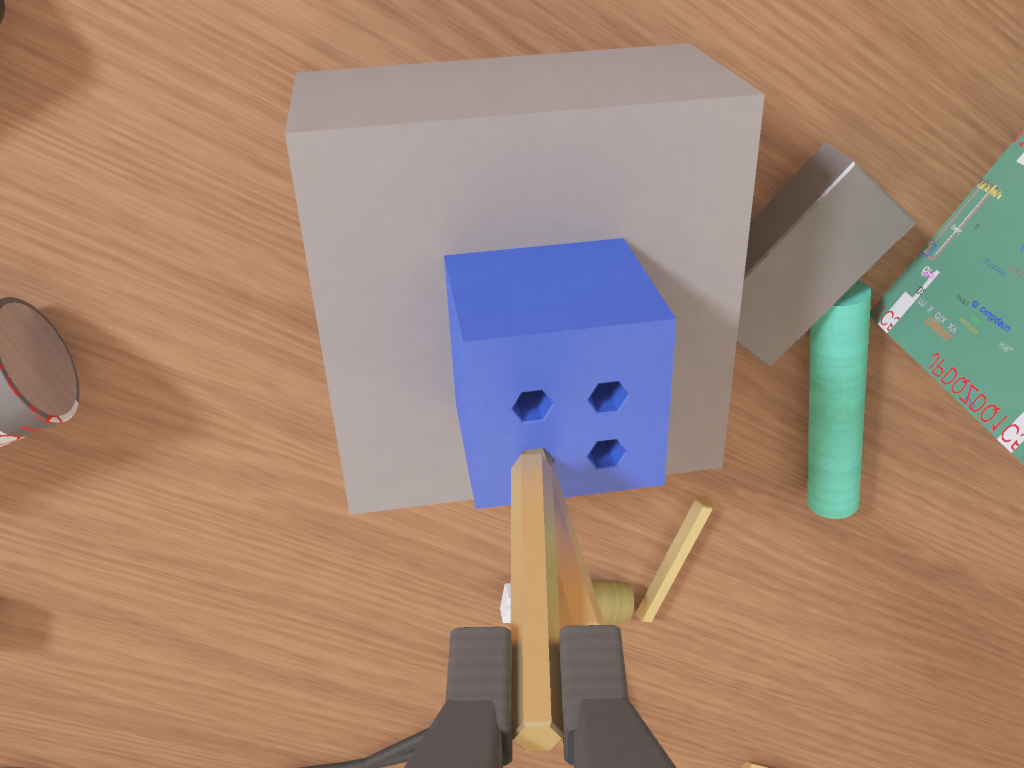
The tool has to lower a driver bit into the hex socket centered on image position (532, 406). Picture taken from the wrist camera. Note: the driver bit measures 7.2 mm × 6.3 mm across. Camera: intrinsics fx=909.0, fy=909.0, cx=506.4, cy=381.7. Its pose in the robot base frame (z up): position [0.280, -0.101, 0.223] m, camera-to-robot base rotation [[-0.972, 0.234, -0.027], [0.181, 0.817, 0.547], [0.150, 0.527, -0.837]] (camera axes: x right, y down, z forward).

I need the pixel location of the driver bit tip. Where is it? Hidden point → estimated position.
[531, 466]
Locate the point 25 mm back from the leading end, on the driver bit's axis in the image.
[534, 572]
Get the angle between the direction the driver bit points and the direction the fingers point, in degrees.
0.0
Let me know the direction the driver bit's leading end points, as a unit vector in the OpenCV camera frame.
[0.01, -0.59, 0.81]
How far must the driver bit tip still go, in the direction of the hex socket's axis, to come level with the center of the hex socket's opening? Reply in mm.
11.9 mm
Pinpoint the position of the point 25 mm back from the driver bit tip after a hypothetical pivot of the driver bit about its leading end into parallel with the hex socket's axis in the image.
[559, 563]
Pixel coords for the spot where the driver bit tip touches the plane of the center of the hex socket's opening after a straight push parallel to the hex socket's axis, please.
[520, 428]
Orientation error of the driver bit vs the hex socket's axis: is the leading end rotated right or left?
right
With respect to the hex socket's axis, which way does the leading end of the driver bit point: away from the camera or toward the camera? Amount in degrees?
1.5° toward
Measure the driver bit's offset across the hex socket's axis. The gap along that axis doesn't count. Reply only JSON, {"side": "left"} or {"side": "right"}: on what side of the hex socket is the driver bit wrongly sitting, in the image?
{"side": "left"}
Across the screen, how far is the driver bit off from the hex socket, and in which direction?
3.3 mm to the left
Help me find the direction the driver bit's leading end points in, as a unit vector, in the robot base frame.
[-0.17, -0.04, -0.99]
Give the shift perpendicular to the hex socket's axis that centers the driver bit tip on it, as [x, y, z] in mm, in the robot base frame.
[-3.1, -4.2, 0.0]
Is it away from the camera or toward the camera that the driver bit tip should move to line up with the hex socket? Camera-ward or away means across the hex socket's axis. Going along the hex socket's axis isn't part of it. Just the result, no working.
toward
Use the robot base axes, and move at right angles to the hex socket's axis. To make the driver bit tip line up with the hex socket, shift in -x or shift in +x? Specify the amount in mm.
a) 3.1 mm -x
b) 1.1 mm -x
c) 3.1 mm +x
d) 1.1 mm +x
a
